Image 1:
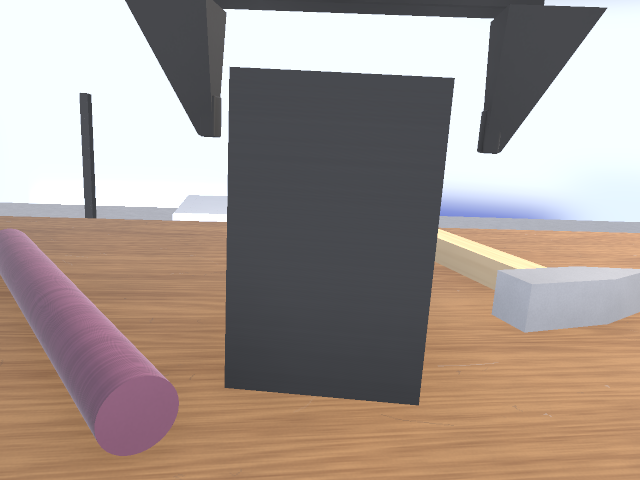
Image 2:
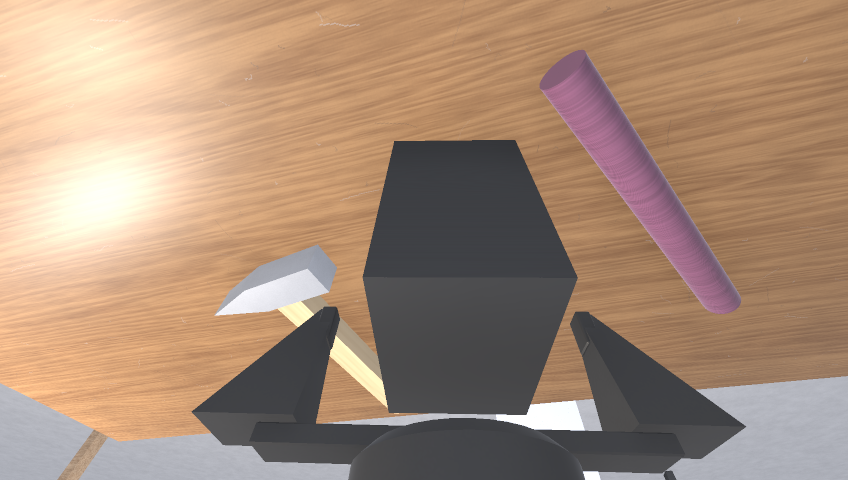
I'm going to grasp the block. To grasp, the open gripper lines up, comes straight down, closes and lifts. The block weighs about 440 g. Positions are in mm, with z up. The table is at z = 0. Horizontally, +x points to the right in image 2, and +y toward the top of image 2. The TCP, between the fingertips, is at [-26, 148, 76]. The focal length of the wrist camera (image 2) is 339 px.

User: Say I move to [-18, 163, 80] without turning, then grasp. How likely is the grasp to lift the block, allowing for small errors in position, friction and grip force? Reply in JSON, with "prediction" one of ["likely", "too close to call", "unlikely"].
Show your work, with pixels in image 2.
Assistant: Open fingertips: [350, 296] and [607, 301]
Their height above the table: 80 mm
Way in: clear.
The fingers overlap it by 16 mm from their tips.
Width at the pads: 60 mm
Once gripped, the pads press on it head-on.
Weight: about 440 g
Center of mass: [455, 268], 16 mm horizontally from the middle of where it's gripped
The pads can hold that.
Answer: {"prediction": "likely"}

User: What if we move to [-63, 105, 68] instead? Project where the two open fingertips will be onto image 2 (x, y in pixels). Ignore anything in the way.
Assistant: [282, 351] and [468, 356]

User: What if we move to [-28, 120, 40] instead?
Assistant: [357, 291] and [531, 295]

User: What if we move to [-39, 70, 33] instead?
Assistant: [352, 336] and [497, 339]

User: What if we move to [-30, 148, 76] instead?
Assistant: [328, 312] and [560, 317]

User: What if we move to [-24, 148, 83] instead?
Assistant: [340, 327] and [582, 332]

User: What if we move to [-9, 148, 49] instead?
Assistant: [386, 267] and [589, 271]

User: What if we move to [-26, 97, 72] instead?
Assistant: [356, 370] and [541, 375]

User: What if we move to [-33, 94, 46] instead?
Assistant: [352, 330] and [516, 334]
